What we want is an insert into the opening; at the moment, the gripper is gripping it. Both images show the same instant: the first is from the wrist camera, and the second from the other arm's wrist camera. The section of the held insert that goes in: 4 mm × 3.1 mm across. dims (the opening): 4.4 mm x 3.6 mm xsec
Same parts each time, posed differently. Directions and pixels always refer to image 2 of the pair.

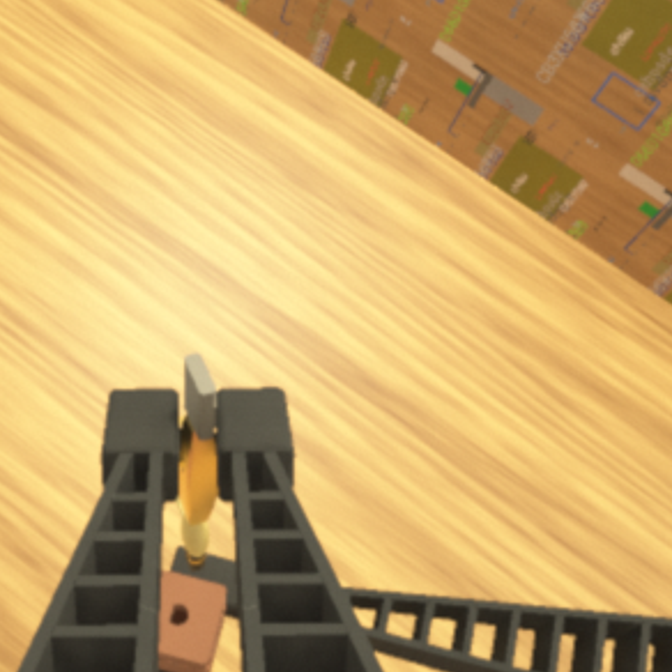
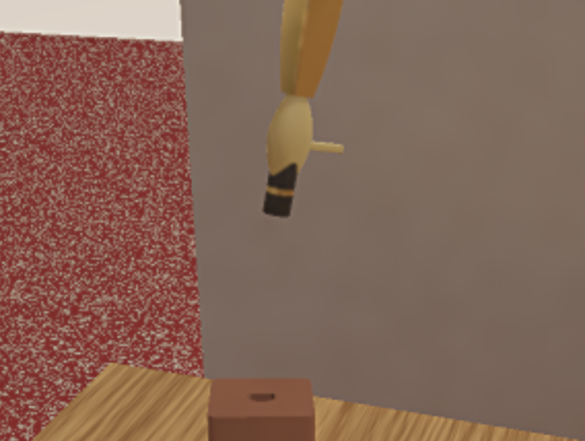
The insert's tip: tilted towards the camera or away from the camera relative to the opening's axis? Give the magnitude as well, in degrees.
Towards, 2°

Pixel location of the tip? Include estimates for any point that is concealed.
(276, 214)

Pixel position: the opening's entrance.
(261, 396)

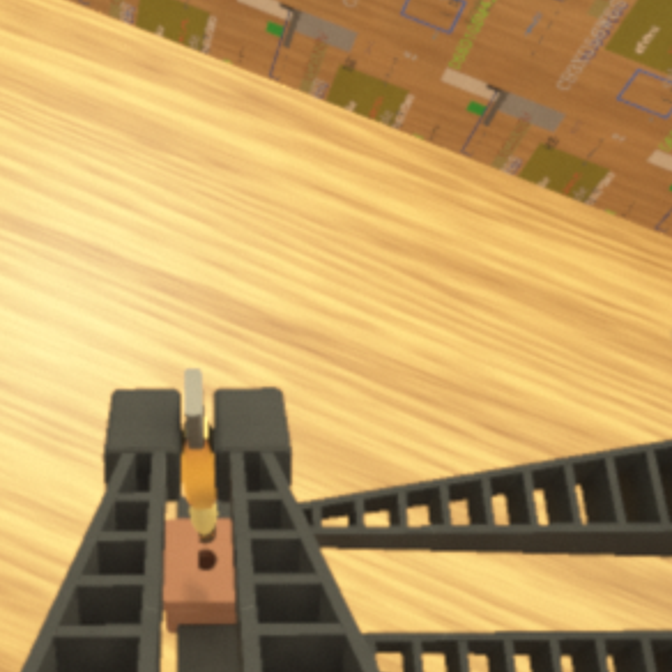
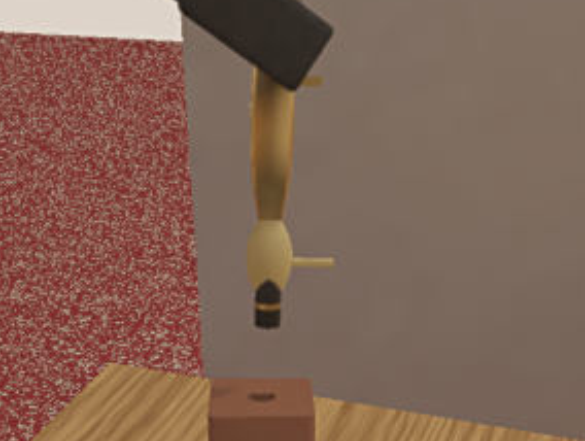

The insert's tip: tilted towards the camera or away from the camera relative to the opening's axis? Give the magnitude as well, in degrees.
Towards, 2°

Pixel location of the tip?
(267, 325)

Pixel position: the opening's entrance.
(261, 396)

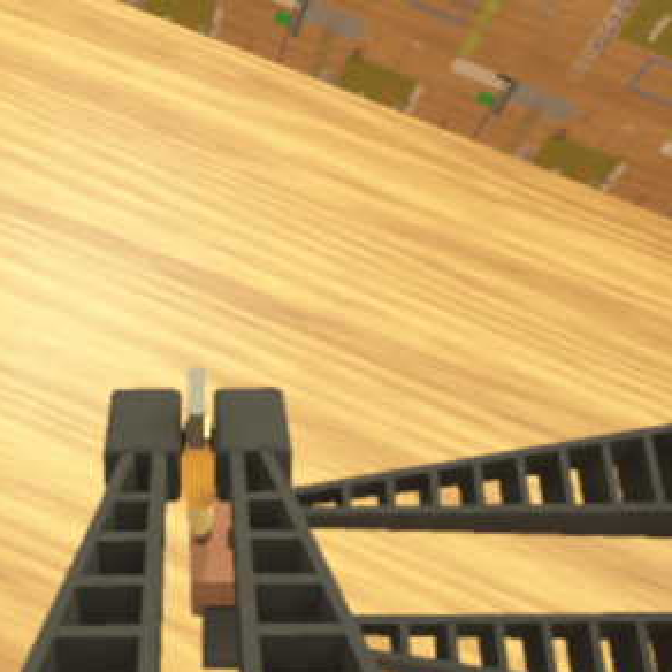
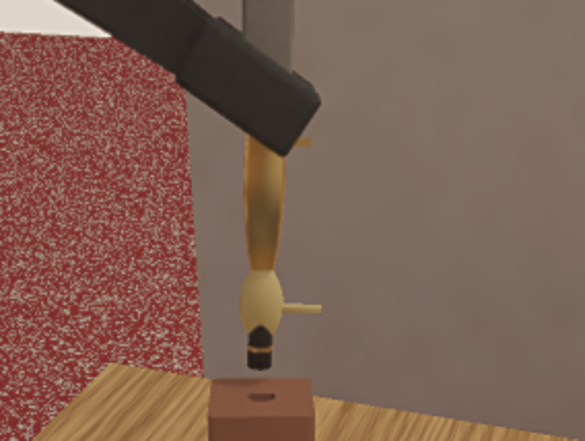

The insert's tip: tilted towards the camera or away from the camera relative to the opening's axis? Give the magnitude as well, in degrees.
0°

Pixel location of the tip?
(259, 366)

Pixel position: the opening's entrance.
(261, 396)

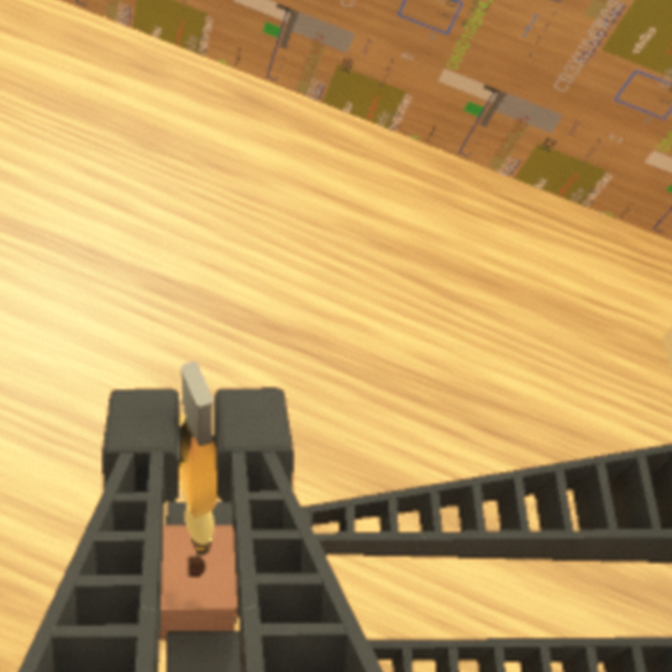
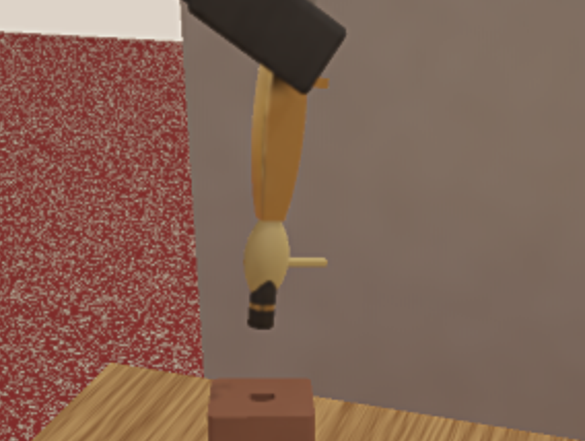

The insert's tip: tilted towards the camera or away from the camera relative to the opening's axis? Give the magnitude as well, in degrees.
0°

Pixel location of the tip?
(260, 326)

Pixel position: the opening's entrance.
(261, 396)

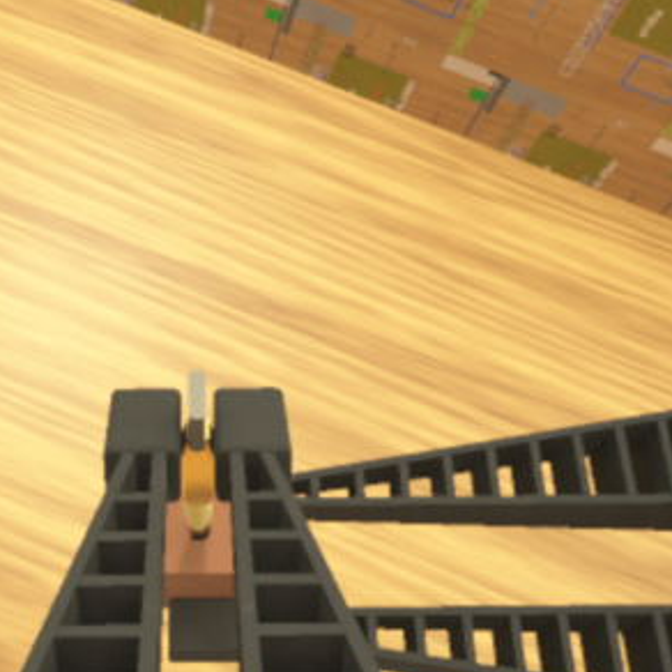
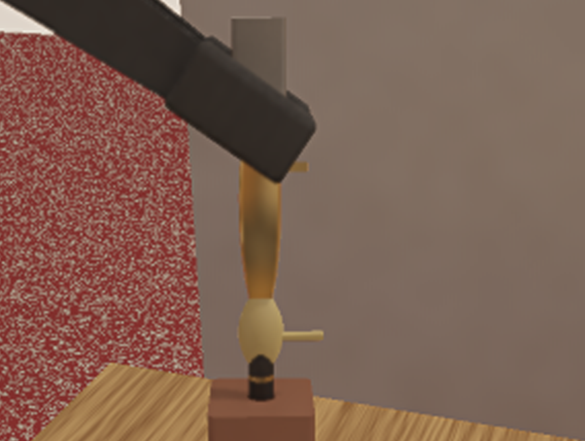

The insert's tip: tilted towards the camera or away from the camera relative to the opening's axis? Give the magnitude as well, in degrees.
0°

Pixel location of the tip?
(261, 395)

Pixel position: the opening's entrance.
(261, 396)

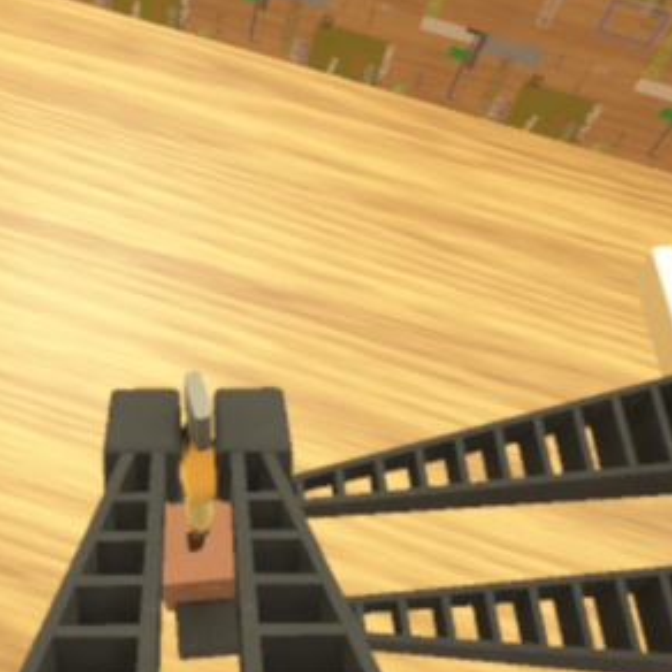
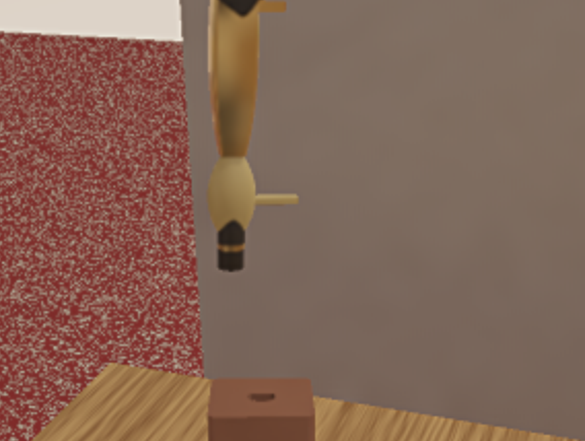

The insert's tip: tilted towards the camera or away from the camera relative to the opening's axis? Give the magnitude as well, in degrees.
Away, 4°

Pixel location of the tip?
(230, 267)

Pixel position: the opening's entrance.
(261, 396)
